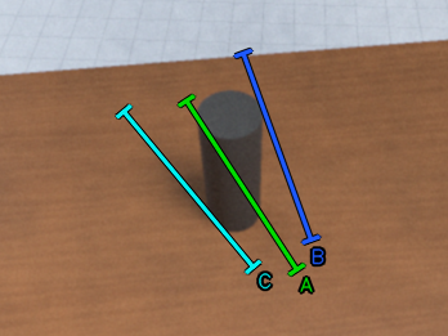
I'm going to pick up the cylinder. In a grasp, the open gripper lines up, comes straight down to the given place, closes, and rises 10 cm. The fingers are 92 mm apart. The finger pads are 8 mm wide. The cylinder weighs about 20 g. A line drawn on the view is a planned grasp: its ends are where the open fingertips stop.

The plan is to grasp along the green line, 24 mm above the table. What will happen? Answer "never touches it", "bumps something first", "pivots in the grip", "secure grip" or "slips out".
secure grip
